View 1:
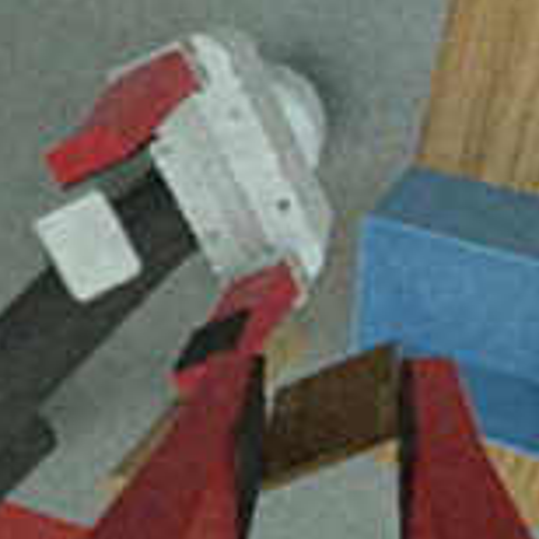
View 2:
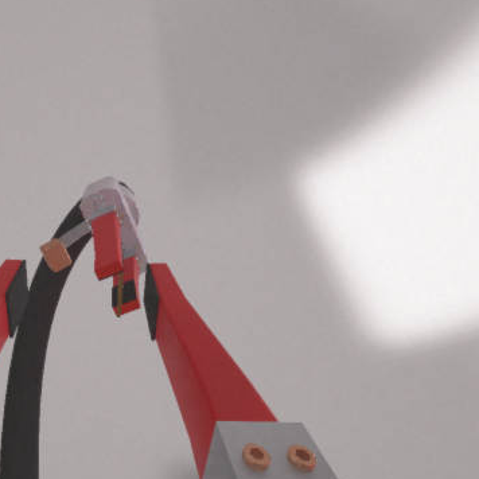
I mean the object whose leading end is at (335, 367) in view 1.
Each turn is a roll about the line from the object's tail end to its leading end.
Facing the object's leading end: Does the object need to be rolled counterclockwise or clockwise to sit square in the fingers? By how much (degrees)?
Counterclockwise, 27°
